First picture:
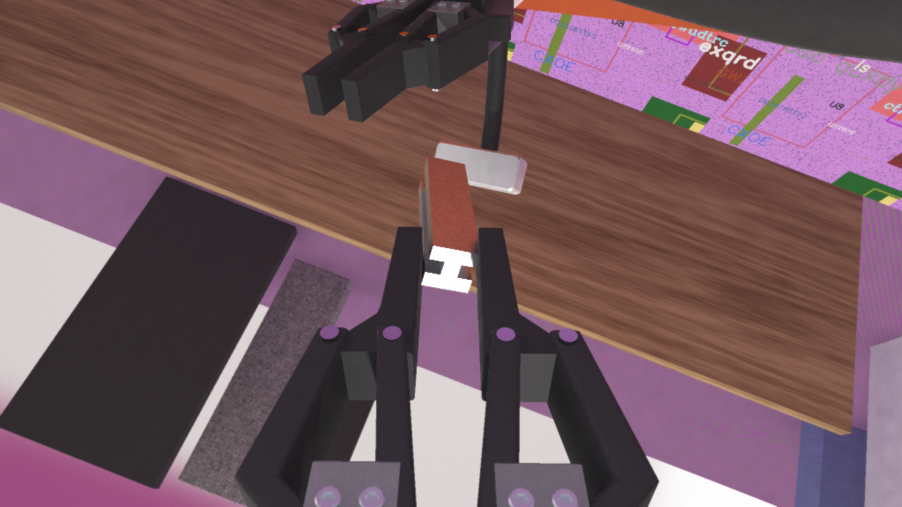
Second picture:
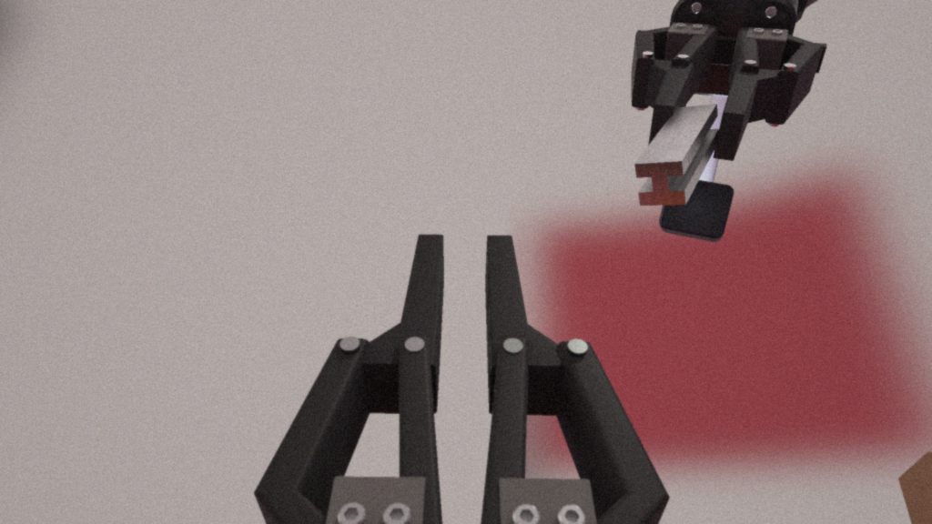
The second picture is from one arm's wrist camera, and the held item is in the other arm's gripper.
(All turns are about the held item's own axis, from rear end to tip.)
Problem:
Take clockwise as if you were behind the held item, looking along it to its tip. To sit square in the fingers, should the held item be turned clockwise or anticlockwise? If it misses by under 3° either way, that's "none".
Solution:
Anticlockwise

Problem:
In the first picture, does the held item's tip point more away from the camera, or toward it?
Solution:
Away

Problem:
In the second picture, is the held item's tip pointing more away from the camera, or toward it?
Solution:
Toward
